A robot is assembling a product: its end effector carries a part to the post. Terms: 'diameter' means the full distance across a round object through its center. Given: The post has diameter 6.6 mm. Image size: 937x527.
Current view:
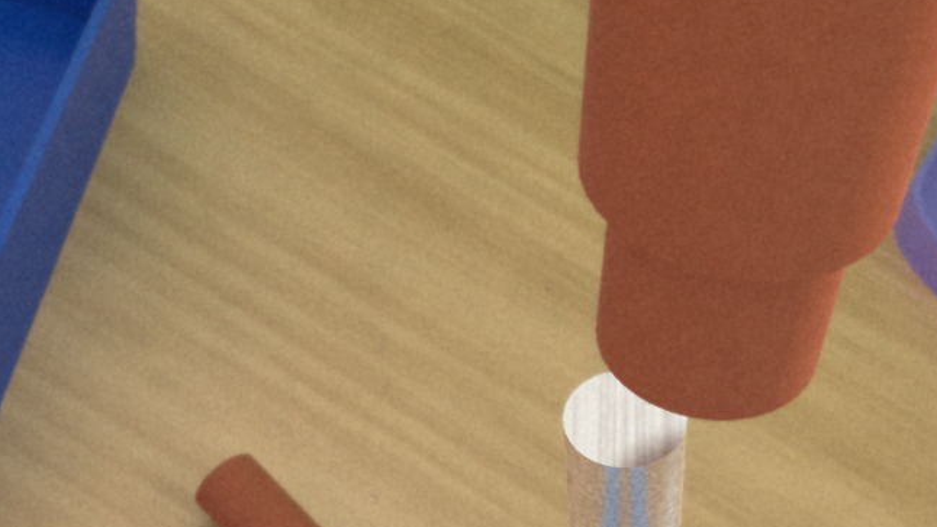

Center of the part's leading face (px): [706, 341]
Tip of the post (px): [625, 417]
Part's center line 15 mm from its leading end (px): [759, 69]
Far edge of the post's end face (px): [628, 370]
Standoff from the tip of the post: 7 mm
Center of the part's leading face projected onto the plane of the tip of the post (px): [699, 432]
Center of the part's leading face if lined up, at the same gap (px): [625, 326]
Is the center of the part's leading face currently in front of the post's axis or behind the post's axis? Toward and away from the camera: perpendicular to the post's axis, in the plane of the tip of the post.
In front
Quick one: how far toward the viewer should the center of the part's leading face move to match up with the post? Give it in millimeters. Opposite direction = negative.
-1
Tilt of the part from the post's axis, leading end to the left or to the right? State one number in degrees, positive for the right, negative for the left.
-5
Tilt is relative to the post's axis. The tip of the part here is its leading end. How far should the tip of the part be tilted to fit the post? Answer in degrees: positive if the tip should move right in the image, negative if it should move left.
+5°
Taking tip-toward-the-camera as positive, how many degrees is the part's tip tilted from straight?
4 degrees
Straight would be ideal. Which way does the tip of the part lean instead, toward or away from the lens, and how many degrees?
Toward the lens, 4°
